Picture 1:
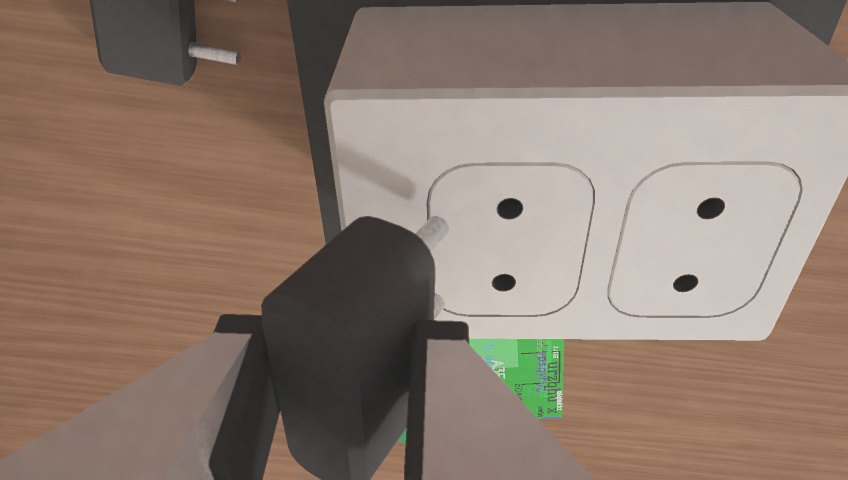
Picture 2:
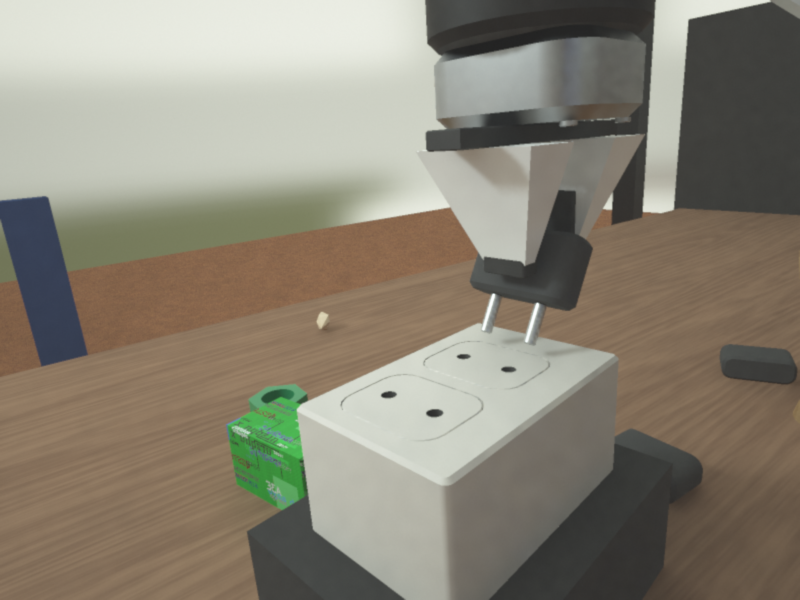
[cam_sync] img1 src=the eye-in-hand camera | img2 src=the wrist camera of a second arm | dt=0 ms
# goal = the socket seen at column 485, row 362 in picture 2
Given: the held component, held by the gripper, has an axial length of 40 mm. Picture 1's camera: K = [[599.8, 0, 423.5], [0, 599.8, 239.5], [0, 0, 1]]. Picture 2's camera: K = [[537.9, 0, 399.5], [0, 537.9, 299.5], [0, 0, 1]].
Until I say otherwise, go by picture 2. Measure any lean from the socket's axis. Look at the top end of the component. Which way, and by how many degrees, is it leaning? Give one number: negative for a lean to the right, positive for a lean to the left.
-17°
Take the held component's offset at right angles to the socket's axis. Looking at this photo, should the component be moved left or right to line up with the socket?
It should be moved left.
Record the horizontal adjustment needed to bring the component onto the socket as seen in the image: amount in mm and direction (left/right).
8 mm left
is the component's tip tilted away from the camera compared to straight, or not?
no
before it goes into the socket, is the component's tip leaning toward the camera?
yes
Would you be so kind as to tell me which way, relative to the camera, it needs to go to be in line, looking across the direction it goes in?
Toward the camera
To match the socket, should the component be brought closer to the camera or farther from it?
Closer
